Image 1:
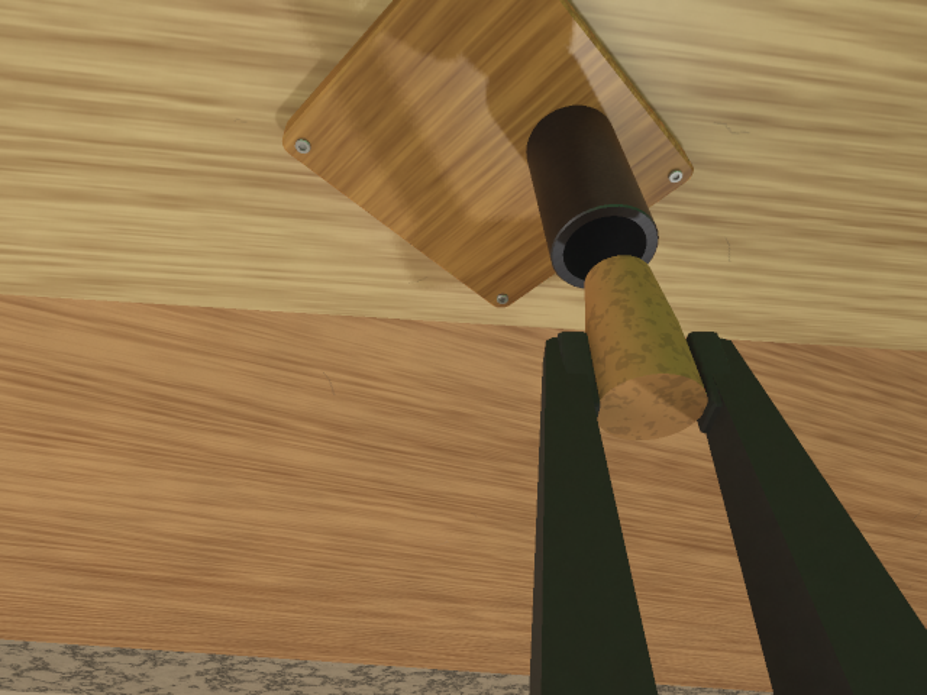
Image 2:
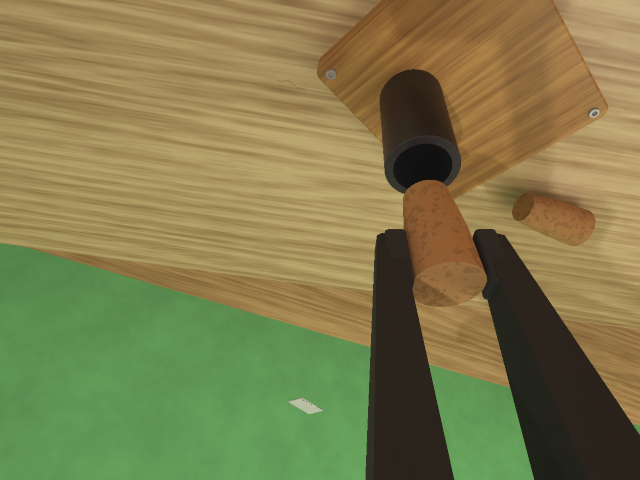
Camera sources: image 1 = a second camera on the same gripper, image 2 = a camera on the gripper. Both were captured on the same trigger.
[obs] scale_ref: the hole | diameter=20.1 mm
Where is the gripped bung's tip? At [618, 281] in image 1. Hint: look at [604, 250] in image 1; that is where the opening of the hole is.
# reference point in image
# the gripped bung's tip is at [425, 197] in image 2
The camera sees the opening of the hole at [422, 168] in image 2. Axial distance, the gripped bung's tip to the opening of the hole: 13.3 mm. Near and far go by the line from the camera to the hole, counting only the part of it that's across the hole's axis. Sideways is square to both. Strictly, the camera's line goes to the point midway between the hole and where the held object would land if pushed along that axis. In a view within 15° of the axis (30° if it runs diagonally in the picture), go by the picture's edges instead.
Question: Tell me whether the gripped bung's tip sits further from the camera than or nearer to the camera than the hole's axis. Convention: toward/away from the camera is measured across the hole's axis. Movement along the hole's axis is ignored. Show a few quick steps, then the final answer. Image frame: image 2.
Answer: Image 2: tip at [425, 197], hole at [422, 168]
Image 1: tip at [618, 281], hole at [604, 250]
Let g be the gap along the axis, d the offset away from image 2's camera, and s the offset to the right in image 2
s ≈ -0.5 mm
In image 2 it looks 9.6 mm out along the axis: 0.62 g + 0.79 d = 9.6
In image 1 it looks 7.5 mm out along the axis: 0.66 g - 0.74 d - 0.08 s = 7.5
Solving: g = 13.3 mm, d = 1.7 mm
Final answer: Further
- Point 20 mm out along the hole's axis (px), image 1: [623, 308]
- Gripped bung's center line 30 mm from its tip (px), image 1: [644, 385]
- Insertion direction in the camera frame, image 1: [-0.06, -0.74, 0.67]
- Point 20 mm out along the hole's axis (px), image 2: [429, 207]
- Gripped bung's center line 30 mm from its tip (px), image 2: [443, 269]
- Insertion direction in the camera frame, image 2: [0.06, -0.73, 0.69]
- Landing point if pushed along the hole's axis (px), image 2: [421, 172]
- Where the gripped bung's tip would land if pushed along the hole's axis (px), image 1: [605, 244]
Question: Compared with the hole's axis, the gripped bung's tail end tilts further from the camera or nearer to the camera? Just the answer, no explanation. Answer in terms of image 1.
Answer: Nearer
